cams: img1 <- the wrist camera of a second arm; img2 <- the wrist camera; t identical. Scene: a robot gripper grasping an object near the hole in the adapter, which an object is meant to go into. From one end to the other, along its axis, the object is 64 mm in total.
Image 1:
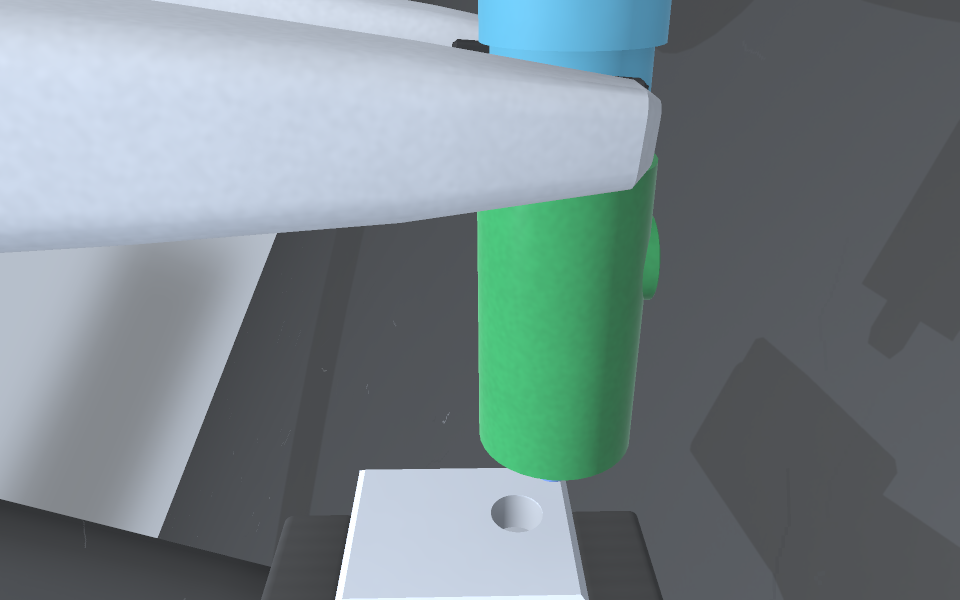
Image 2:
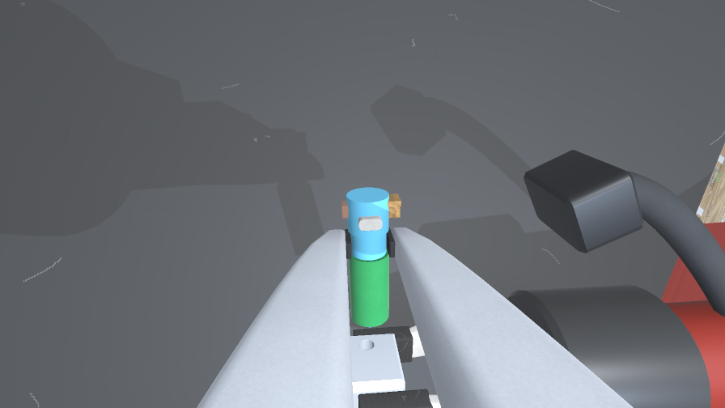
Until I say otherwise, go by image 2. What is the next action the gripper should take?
Move the object 1.4 mm left and 4.0 mm to the near side. Then push it straight in.
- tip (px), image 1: [551, 469]
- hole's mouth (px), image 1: [516, 513]
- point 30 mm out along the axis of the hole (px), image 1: [524, 305]
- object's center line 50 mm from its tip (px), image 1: [572, 28]
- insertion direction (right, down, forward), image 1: [0.00, 0.89, 0.45]
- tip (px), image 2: [369, 324]
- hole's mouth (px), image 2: [367, 344]
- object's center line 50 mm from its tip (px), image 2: [368, 226]
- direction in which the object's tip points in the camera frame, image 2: [0.02, 0.93, 0.38]
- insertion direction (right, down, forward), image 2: [0.01, 0.93, 0.37]
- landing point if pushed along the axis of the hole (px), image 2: [369, 338]
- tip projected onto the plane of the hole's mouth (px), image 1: [548, 522]
